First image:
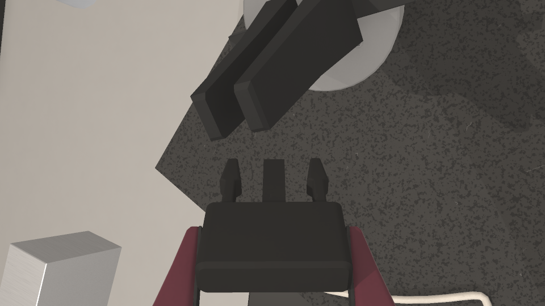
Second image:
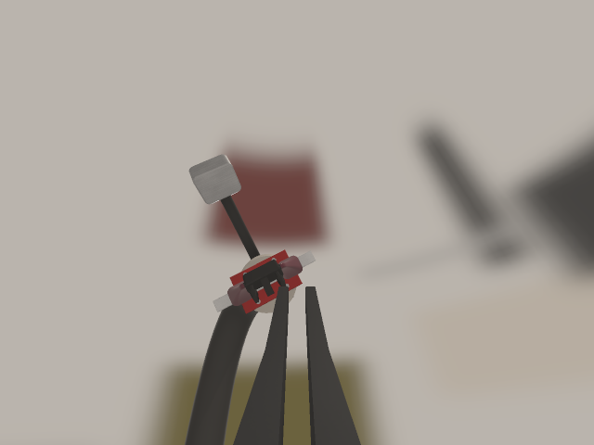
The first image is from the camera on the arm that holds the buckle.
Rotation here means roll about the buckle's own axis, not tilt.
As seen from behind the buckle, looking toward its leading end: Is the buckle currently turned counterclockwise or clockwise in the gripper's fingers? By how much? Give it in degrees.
Counterclockwise, 0.2°
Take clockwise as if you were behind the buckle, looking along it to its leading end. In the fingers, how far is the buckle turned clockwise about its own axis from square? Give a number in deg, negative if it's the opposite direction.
-0.2
